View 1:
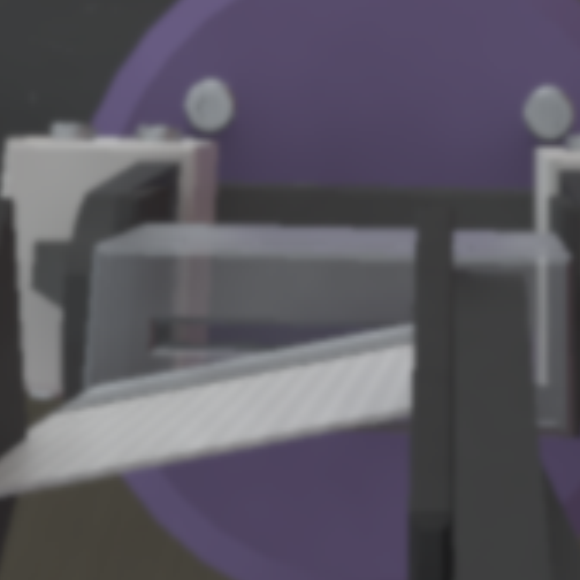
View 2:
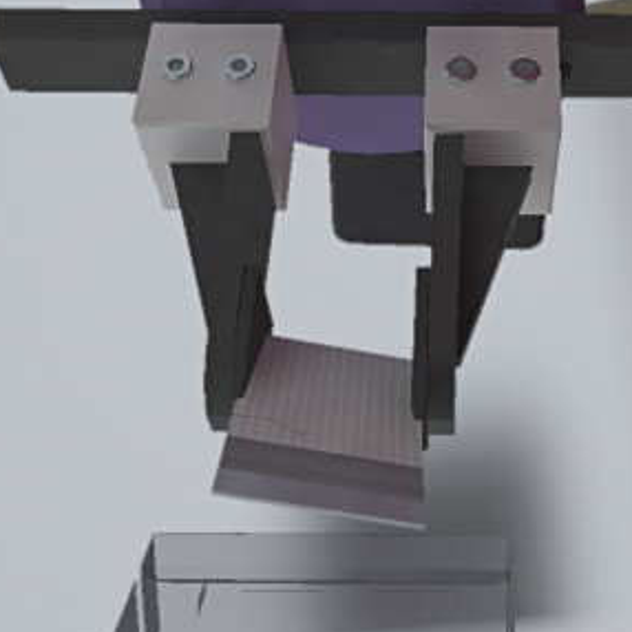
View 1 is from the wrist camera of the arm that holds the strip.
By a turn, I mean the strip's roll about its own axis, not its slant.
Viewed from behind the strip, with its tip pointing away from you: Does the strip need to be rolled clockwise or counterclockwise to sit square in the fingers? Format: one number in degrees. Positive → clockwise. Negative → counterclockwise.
+11.5
